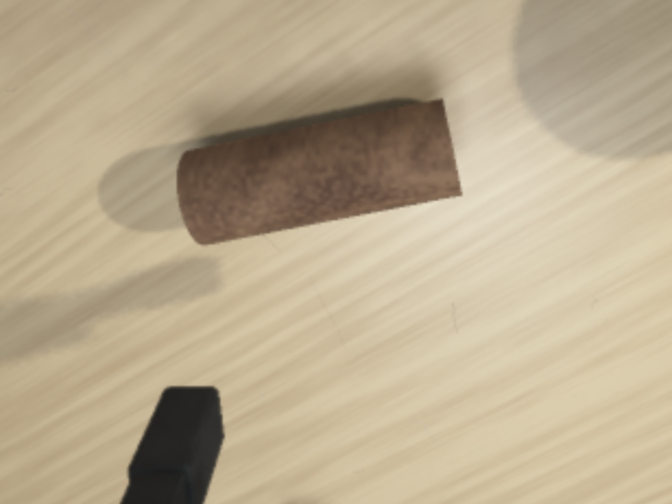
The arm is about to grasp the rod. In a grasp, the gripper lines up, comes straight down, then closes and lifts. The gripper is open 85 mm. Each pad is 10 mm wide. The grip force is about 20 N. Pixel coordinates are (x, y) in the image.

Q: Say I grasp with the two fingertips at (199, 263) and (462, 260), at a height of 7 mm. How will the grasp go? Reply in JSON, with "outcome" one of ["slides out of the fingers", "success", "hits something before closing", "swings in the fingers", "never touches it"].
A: {"outcome": "never touches it"}
